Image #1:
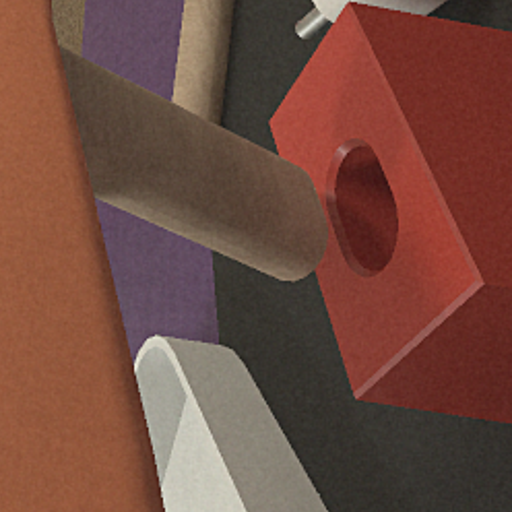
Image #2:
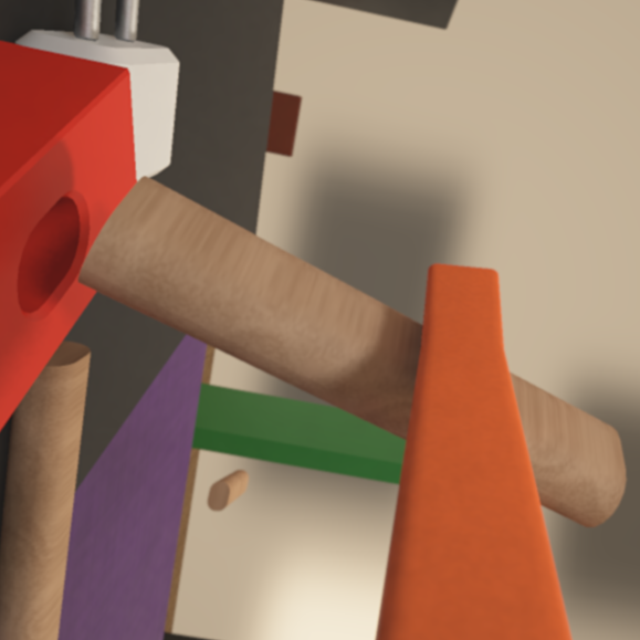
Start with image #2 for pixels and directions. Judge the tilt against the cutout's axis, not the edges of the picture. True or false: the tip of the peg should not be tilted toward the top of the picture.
True
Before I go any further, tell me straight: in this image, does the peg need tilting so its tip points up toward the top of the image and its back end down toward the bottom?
No
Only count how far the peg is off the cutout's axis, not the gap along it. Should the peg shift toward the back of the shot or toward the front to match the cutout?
Toward the back
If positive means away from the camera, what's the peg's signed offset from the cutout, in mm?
-3.8 mm
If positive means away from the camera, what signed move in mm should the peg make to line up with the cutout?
+3.8 mm
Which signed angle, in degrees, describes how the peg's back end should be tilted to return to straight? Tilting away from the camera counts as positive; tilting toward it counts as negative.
-13°
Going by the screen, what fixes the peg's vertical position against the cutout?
Bring it lower
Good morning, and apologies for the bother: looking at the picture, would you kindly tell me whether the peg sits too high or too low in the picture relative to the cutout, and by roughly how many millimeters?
Too high, by 4.9 mm
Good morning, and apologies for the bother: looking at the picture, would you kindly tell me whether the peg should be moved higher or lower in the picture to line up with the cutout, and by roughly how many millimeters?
Lower, by 4.9 mm
